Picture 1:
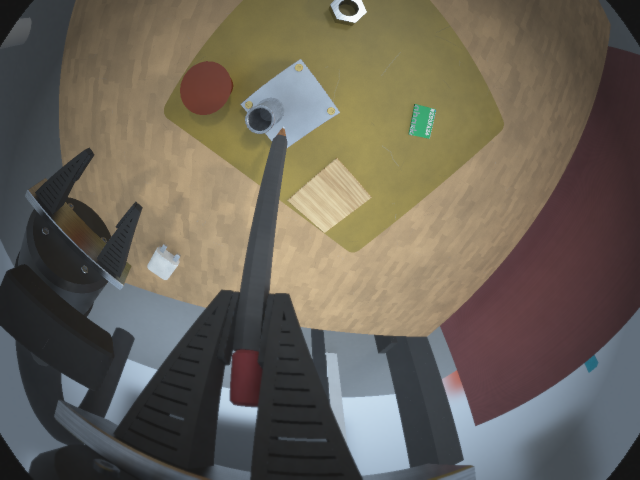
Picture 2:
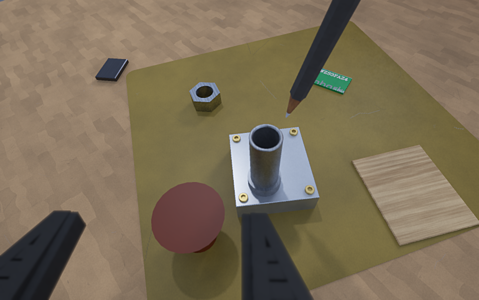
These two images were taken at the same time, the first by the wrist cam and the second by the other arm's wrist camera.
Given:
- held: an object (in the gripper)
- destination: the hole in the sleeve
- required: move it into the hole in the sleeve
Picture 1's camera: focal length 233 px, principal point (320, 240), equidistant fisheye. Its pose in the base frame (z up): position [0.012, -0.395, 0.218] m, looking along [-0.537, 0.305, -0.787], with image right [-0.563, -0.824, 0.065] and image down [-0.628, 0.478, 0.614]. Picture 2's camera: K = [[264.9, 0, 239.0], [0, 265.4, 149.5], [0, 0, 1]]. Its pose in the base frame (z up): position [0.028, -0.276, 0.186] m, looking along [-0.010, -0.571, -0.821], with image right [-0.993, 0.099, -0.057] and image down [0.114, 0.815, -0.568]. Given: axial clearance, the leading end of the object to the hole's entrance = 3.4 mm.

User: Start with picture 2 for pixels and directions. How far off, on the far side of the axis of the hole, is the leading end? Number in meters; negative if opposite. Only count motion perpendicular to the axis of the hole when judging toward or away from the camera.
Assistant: 0.0120
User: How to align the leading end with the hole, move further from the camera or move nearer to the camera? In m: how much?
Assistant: nearer, 0.0120 m
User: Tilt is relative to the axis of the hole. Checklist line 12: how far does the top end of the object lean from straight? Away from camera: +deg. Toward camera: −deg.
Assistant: -6.0°
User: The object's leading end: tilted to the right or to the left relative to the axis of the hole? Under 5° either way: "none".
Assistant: left
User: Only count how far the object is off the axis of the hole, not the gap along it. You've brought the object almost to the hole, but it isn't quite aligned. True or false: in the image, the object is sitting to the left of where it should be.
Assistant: False
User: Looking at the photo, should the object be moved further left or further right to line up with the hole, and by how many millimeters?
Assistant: Further left, 9.9 mm
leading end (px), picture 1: (283, 126)
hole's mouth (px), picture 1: (259, 119)
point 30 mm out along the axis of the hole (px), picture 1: (249, 128)
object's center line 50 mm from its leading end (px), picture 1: (273, 173)
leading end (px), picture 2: (286, 117)
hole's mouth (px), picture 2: (266, 136)
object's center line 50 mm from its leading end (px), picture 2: (324, 42)
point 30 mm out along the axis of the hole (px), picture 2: (267, 95)
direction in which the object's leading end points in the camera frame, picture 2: [-0.13, 0.45, 0.88]
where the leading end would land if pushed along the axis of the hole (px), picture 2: (285, 121)
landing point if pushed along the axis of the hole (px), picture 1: (284, 125)
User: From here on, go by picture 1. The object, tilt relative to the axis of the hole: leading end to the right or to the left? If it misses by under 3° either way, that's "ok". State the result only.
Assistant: ok
